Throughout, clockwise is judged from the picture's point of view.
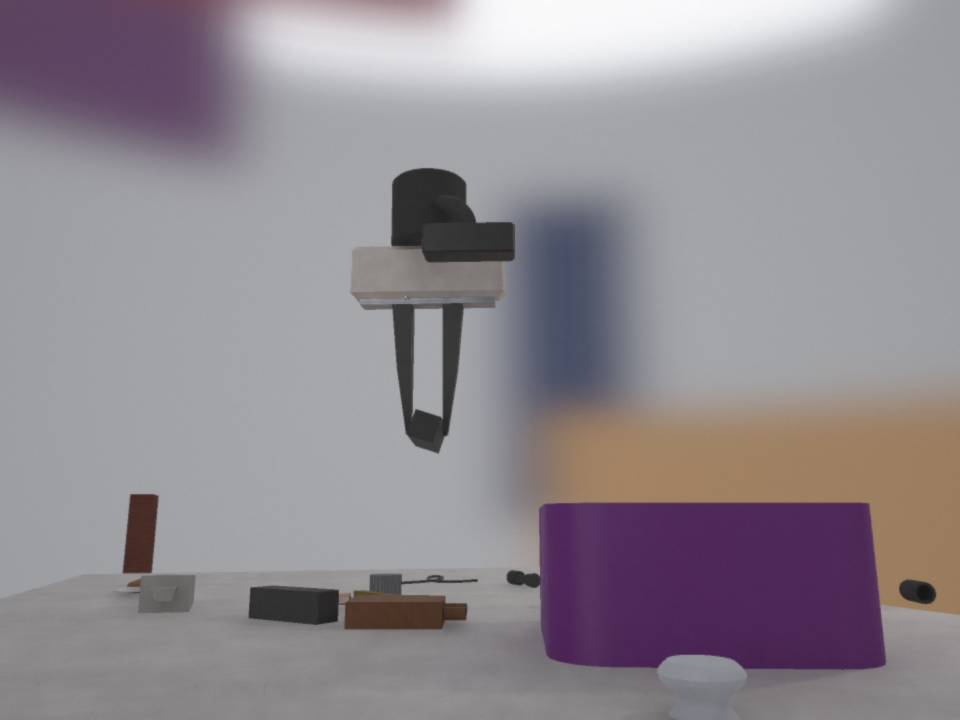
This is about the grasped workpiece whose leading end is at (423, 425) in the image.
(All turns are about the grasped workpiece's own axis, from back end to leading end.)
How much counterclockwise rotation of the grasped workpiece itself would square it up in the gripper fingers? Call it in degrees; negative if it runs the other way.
18
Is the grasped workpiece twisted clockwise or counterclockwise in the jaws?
Clockwise
